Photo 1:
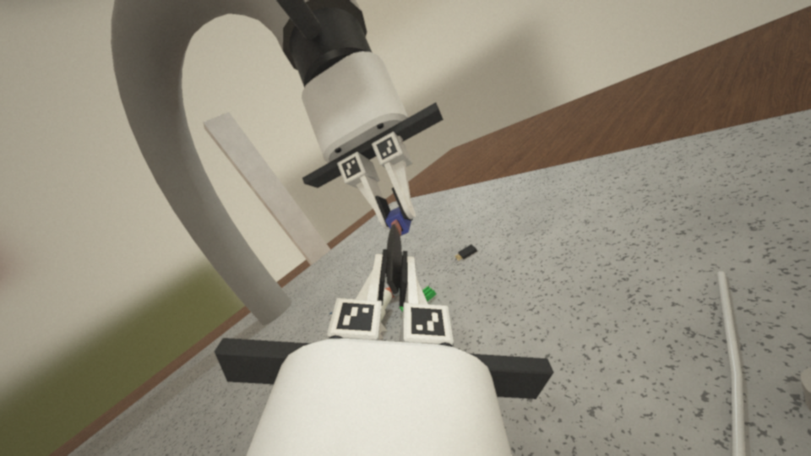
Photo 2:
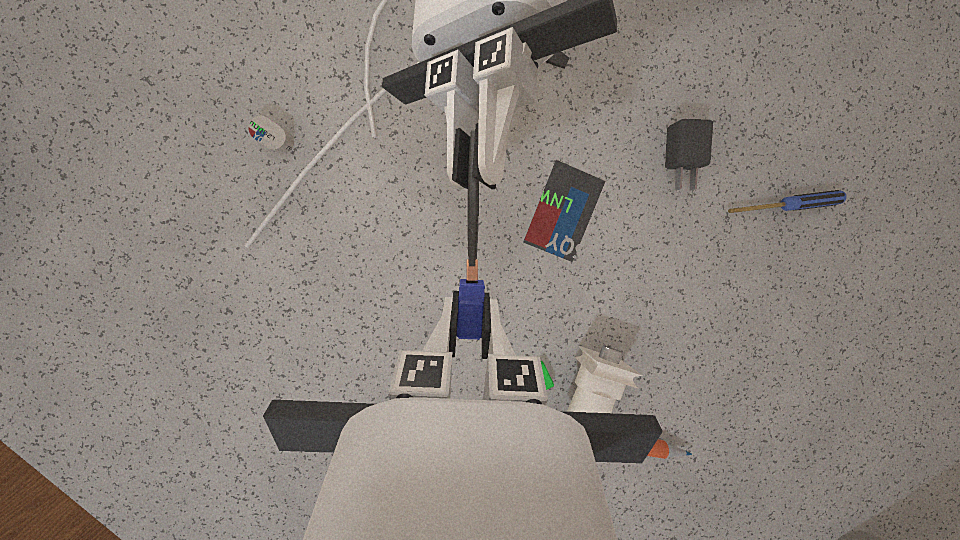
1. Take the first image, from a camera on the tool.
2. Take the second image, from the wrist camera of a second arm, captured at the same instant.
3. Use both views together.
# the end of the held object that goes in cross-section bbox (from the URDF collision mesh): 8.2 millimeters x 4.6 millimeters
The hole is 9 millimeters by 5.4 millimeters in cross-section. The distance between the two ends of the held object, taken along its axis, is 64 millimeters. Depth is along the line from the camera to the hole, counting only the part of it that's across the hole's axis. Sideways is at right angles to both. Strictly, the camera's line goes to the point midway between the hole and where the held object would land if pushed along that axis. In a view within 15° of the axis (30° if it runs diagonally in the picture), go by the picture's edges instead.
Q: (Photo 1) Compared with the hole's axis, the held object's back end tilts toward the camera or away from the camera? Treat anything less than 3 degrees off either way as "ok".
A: away
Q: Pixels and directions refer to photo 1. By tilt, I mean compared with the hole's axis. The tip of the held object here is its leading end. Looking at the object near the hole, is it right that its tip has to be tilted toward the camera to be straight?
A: No
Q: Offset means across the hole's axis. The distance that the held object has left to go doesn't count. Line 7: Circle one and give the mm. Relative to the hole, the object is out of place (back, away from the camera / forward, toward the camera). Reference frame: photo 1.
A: Forward, toward the camera, 1 mm
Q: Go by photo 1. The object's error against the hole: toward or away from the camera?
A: Toward
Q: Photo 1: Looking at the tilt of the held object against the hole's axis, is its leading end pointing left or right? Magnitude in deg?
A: 8 degrees left
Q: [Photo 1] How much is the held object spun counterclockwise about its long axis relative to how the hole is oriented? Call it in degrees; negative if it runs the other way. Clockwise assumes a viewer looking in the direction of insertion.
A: -5
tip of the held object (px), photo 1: [395, 225]
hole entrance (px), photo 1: [397, 226]
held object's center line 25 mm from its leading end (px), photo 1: [394, 244]
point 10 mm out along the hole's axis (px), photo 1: [395, 232]
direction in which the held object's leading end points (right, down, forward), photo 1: [-0.01, -0.46, 0.89]
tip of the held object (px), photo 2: [472, 280]
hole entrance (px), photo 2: [472, 281]
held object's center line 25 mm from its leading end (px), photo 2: [473, 222]
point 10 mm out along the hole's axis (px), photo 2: [473, 259]
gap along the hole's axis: 1 mm
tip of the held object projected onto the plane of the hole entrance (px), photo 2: [472, 282]
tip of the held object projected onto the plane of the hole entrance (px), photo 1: [396, 224]
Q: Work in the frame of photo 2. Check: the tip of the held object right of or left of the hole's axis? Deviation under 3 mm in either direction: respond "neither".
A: neither
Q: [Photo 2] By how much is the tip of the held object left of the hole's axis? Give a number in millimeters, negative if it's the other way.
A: 0
